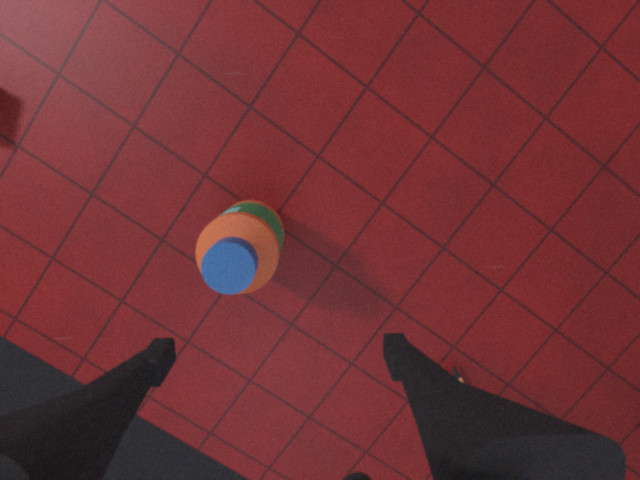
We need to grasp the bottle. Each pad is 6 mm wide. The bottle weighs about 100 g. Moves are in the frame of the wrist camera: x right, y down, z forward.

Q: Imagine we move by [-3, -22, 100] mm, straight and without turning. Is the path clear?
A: No

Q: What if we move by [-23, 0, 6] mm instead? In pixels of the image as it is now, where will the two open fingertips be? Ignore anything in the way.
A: [114, 345] and [313, 340]

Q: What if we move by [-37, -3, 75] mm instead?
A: [152, 305] and [288, 302]

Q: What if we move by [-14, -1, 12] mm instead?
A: [147, 337] and [338, 333]

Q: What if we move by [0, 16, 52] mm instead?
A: [214, 354] and [366, 351]

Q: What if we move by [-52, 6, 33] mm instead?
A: [75, 344] and [244, 340]

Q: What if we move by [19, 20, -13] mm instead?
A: [226, 427] and [453, 421]

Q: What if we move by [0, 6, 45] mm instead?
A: [211, 337] and [367, 333]

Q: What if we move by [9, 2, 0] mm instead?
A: [202, 354] and [409, 349]
